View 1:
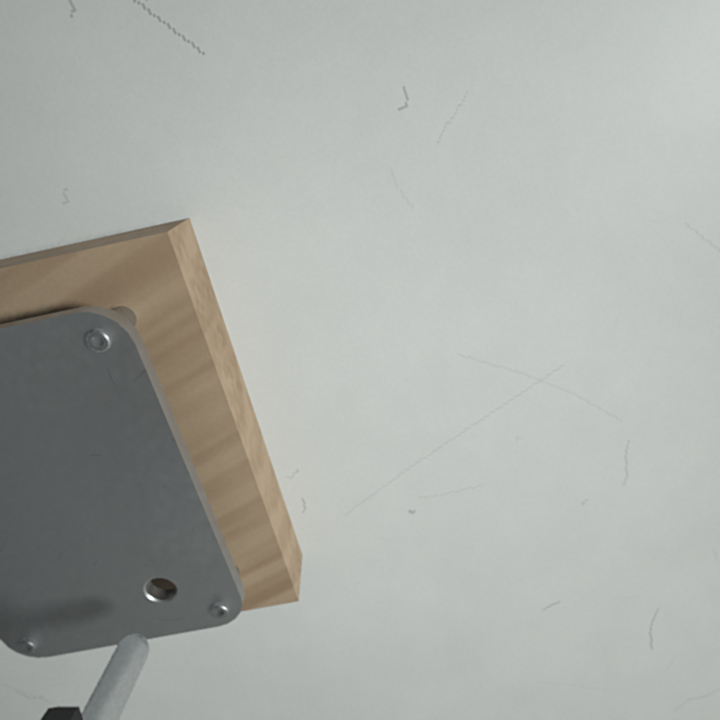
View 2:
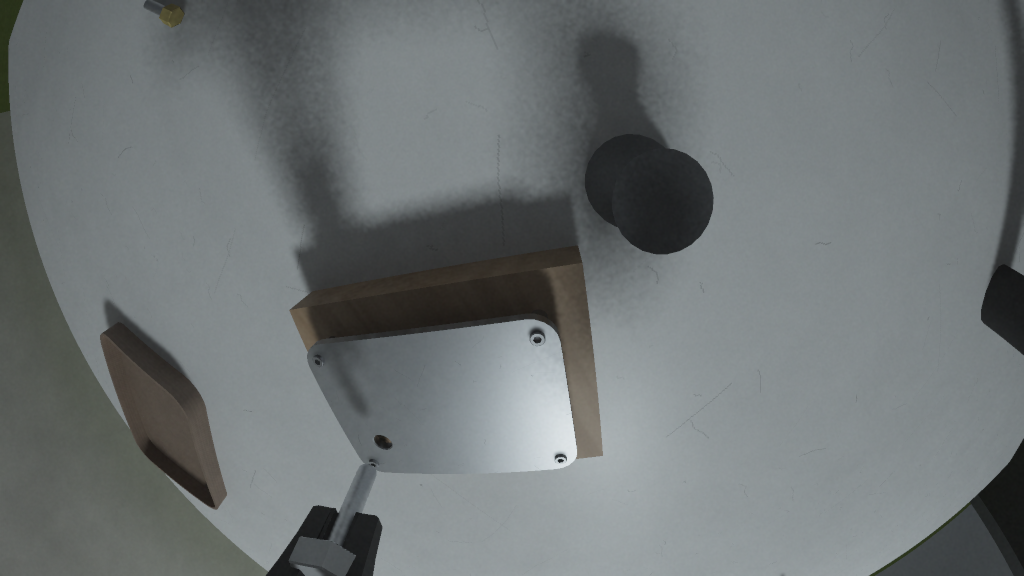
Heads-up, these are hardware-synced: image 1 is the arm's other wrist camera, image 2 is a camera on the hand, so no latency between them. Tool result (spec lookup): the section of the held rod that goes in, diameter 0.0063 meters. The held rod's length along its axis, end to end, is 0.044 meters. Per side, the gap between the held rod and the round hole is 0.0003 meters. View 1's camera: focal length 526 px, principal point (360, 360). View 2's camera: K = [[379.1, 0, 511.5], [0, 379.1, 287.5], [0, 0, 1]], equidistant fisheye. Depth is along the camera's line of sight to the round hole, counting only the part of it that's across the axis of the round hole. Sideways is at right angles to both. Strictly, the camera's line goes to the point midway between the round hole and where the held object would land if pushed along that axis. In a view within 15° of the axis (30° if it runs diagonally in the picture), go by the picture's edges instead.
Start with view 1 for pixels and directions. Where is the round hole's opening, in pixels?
(160, 590)
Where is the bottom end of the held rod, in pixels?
(138, 638)
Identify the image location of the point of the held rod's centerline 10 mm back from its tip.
(116, 684)
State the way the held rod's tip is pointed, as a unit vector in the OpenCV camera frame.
[0.02, -0.35, 0.94]
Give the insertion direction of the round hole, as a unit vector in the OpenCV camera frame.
[-0.04, -0.41, 0.91]
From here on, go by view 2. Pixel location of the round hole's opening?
(382, 442)
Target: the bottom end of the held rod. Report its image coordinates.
(369, 466)
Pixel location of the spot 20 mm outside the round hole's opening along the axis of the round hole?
(361, 486)
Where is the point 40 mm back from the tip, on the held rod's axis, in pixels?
(327, 570)
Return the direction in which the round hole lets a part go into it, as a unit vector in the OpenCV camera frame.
[0.09, -0.40, 0.91]
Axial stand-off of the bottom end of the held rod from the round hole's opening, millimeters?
12.0 mm
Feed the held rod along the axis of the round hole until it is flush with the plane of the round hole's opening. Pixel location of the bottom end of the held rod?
(381, 441)
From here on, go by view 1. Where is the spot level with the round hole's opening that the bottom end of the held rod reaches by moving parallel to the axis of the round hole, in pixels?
(157, 590)
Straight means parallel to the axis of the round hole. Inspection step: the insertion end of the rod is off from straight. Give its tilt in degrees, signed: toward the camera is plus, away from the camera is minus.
-2°
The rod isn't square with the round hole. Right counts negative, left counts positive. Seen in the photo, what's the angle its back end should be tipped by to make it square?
-5°
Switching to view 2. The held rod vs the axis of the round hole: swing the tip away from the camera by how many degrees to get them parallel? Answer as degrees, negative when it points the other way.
-5
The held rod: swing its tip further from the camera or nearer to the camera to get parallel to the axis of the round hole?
Nearer
